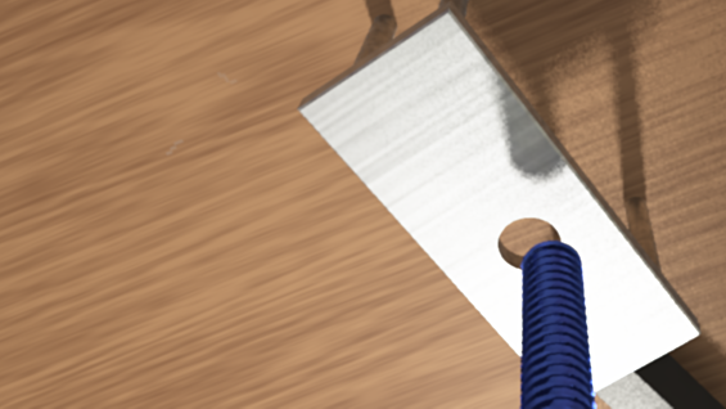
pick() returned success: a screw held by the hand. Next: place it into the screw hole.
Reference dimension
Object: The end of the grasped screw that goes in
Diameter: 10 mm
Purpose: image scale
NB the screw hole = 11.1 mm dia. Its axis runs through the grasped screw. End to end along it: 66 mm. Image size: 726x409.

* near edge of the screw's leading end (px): [551, 239]
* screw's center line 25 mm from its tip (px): [556, 380]

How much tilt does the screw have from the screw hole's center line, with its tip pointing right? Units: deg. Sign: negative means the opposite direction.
0
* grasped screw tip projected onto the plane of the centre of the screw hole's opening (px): [550, 227]
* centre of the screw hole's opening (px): [529, 244]
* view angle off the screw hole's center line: 35°
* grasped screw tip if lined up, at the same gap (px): [529, 281]
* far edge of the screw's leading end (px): [552, 288]

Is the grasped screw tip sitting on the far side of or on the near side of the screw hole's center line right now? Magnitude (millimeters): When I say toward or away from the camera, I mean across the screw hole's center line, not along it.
near side, 3.3 mm

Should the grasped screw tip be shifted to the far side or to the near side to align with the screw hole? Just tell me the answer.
far side
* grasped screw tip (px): [552, 264]
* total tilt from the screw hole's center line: 1°
